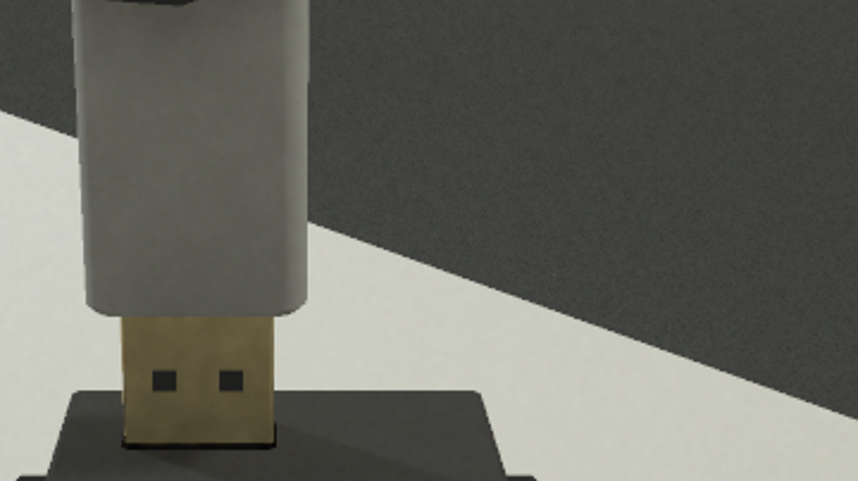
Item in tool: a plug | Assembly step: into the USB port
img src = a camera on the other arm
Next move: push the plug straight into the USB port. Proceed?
Yes. It's lined up and straight, so push it straight in.
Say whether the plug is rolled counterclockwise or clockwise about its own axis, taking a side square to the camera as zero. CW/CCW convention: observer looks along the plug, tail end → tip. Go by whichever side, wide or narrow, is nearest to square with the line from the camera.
Clockwise
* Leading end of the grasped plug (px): (200, 432)
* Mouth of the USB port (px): (199, 434)
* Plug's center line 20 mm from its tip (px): (196, 200)
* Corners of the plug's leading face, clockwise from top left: (130, 419), (274, 419), (274, 445), (124, 445)
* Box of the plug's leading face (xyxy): [124, 419, 274, 445]
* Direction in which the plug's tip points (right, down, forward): [0.00, 0.95, 0.31]
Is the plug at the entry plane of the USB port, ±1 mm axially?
Yes
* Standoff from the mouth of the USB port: 0.2 mm
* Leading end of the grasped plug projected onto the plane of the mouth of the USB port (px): (200, 434)
